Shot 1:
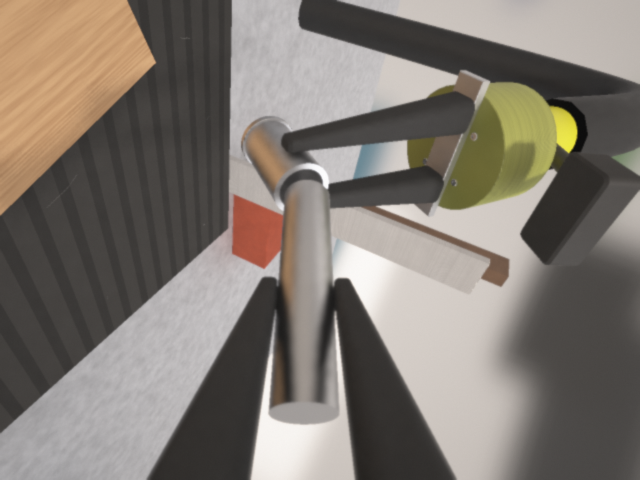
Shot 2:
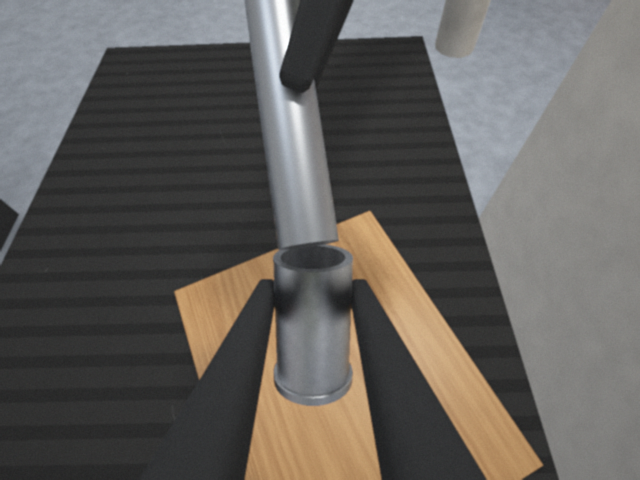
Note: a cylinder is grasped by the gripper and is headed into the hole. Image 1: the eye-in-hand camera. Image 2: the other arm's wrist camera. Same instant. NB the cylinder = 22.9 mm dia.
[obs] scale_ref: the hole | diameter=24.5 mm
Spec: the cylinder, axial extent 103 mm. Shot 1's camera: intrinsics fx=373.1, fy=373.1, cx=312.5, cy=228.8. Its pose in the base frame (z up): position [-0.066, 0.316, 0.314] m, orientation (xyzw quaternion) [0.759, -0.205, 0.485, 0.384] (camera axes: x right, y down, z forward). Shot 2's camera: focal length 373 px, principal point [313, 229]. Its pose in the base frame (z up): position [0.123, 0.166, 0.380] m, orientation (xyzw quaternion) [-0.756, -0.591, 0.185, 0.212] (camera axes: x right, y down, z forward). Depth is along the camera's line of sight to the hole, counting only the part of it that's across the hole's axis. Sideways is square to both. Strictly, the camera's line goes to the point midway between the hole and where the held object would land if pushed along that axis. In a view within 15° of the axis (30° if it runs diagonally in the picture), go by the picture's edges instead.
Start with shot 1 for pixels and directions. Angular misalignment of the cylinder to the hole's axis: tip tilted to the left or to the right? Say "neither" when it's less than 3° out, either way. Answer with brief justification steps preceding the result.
Tip at [307, 197]
50 mm back along its center line: [305, 278]
If it were straight, that would be at [354, 263]
The difference has a component of 48.0 px to the left
At about 2.4 px/mm, that's 48.0 / 2.4 = 20.0 mm
Its tail end leans asin(20.0 / 50) = 24° that way, so its tip points to the right
Answer: right

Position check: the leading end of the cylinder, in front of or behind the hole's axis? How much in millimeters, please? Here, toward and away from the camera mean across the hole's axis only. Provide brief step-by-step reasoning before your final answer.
Shot 1: tip at [307, 197], hole at [301, 189]
Shot 2: tip at [308, 245], hole at [313, 256]
Let g be the gap along the axis, d the offset away from shot 1's camera, and s the offset to the right in shot 1
s ≈ -0.2 mm
In shot 1 it looks 4.7 mm out along the axis: 0.66 g + 0.75 d = 4.7
In shot 2 it looks 4.2 mm out along the axis: 0.93 g - 0.21 d - 0.29 s = 4.2
Solving: g = 4.9 mm, d = 2.0 mm
Answer: 2.0 mm behind
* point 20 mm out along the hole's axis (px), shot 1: [318, 212]
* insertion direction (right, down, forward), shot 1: [-0.41, -0.61, 0.68]
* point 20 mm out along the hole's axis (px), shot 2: [313, 204]
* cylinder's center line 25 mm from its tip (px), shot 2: [299, 180]
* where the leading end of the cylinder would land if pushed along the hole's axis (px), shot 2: [308, 257]
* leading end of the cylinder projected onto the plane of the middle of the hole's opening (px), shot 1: [303, 192]

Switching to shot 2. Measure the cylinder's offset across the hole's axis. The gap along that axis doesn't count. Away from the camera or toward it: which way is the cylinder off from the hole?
toward

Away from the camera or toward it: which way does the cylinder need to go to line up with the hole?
away
